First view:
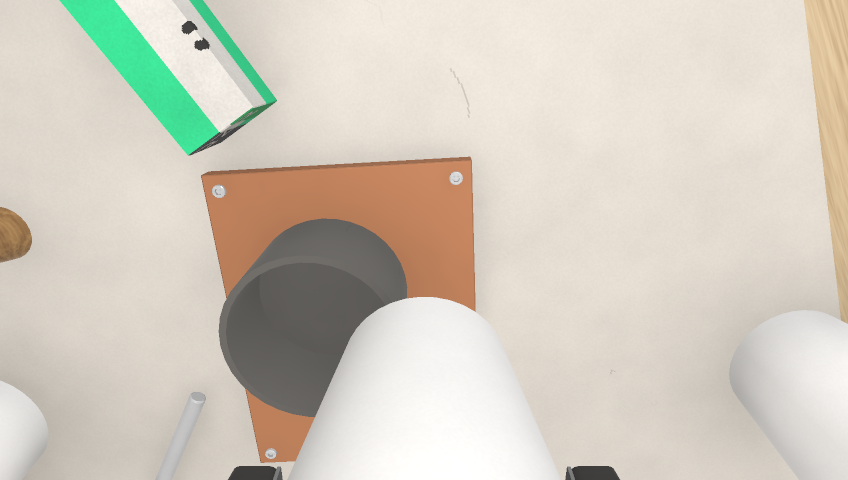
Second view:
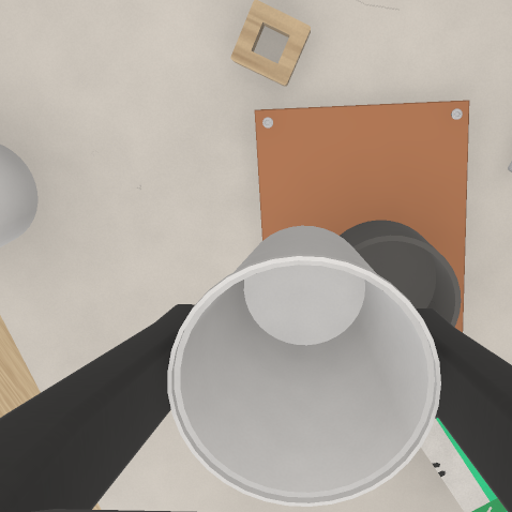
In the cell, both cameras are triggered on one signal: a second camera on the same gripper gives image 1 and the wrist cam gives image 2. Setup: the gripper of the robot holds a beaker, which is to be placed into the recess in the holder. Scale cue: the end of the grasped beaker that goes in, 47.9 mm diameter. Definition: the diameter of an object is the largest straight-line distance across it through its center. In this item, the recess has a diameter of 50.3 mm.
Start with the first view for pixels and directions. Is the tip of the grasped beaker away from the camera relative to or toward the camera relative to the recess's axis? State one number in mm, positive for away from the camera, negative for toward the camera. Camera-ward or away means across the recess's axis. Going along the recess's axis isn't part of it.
0.6

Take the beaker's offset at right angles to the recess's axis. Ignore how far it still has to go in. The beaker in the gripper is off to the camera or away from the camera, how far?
Away from the camera, 0.6 mm.

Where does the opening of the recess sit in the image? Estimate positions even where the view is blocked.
(311, 341)

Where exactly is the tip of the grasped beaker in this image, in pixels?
(424, 370)

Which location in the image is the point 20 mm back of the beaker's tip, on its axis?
(424, 415)

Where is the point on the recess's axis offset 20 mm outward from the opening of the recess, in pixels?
(295, 381)

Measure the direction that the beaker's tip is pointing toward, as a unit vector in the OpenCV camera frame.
[0.00, -0.34, 0.94]

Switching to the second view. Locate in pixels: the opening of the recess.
(390, 304)

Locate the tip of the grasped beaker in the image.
(304, 287)

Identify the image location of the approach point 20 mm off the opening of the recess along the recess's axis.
(399, 322)

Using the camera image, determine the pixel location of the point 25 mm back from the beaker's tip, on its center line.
(304, 309)

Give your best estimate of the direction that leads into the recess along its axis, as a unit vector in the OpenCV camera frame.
[0.01, -0.23, 0.97]

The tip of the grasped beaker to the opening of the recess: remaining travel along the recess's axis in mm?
4.1 mm

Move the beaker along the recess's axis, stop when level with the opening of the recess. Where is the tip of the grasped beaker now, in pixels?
(304, 284)

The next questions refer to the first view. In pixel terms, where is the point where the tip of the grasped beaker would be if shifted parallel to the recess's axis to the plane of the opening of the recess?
(424, 362)

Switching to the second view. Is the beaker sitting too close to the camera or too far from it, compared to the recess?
Too close

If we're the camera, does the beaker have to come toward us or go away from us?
away from us
